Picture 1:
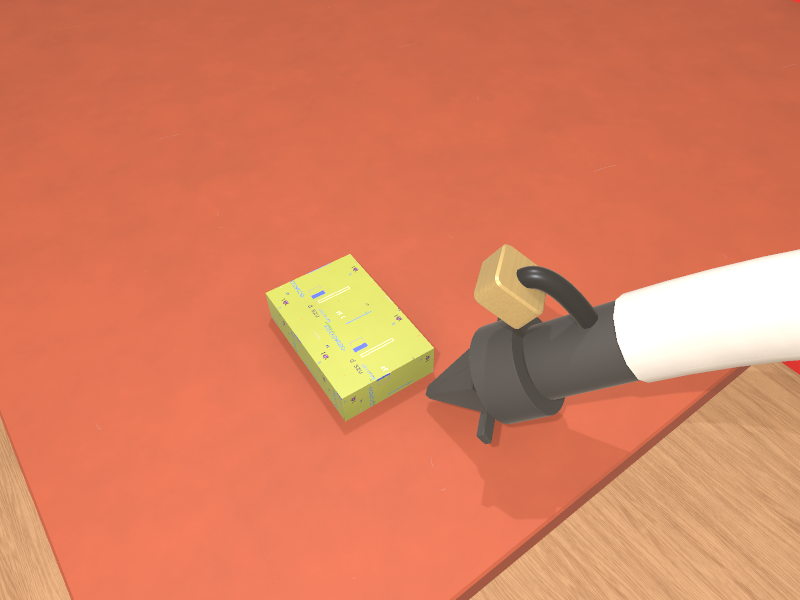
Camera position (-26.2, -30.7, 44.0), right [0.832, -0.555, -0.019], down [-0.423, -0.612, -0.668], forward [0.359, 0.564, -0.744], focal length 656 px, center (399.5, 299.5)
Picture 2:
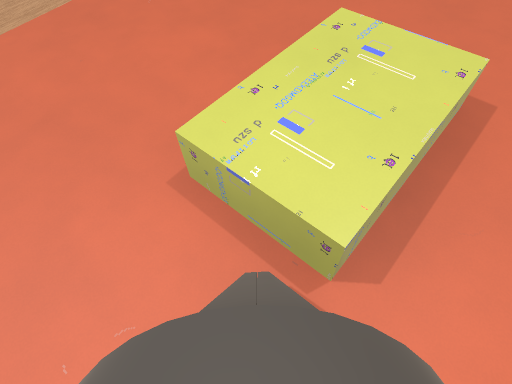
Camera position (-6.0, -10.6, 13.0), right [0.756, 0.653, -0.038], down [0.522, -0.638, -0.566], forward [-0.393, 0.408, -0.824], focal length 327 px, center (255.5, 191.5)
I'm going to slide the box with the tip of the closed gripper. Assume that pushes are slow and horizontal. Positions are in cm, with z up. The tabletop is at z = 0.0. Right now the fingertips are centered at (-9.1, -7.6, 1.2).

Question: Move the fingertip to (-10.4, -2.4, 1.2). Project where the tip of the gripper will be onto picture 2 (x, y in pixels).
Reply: (310, 173)

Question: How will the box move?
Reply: It slides along with almost no turn.

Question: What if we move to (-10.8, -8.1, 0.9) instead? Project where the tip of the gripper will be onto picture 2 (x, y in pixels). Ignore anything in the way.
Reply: (217, 263)

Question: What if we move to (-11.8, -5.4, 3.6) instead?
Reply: (239, 165)

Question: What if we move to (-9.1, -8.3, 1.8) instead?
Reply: (244, 285)
